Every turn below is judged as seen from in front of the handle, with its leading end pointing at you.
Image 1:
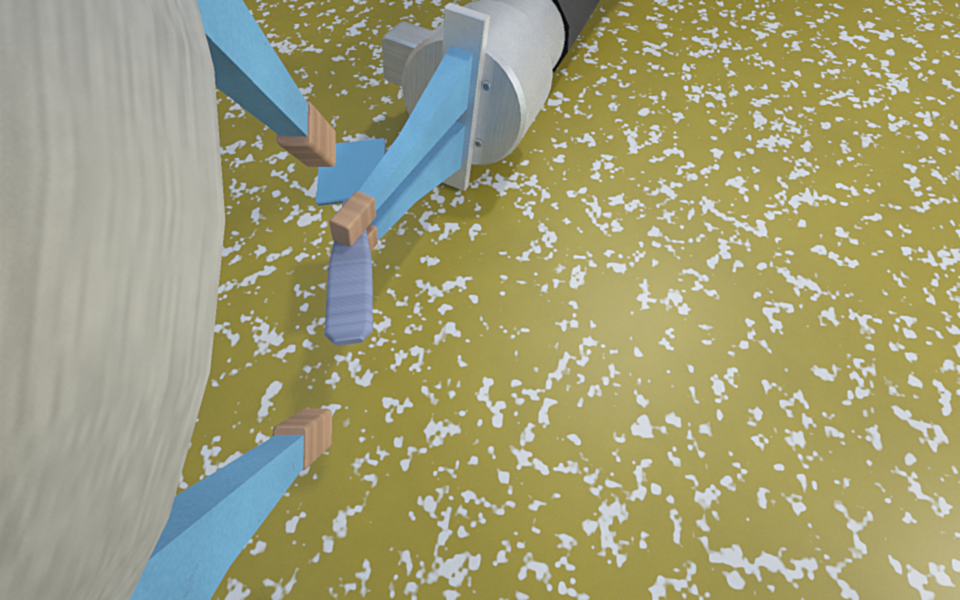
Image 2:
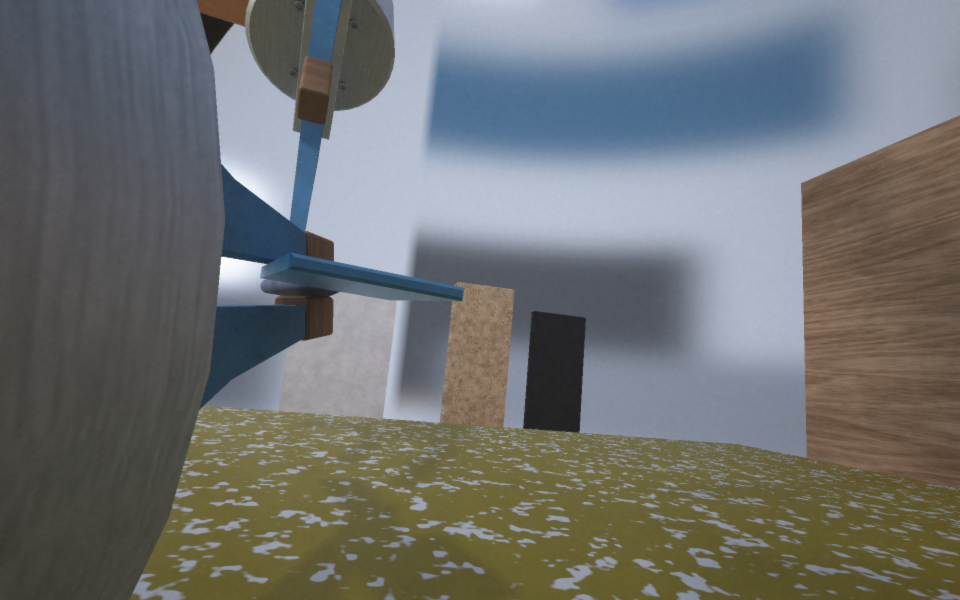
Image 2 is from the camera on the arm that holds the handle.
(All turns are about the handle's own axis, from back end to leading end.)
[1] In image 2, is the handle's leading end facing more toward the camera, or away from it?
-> away
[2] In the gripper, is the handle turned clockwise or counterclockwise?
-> counterclockwise
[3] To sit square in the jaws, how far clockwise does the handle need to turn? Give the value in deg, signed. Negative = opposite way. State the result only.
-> 9
